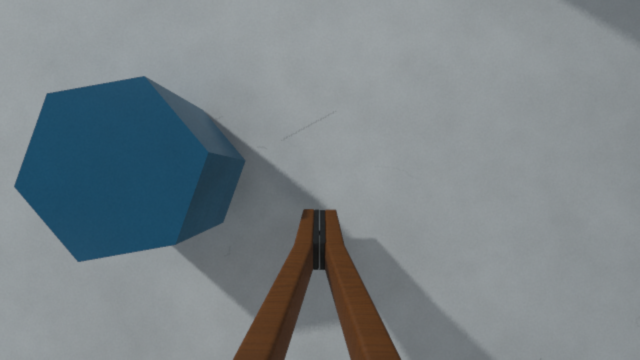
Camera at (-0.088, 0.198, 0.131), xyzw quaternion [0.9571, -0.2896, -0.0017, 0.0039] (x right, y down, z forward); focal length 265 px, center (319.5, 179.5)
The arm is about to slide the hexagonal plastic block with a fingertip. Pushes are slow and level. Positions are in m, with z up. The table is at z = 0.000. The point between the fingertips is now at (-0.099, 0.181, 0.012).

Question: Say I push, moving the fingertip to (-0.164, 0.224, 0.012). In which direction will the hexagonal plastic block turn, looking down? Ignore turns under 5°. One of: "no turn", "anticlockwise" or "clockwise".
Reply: clockwise
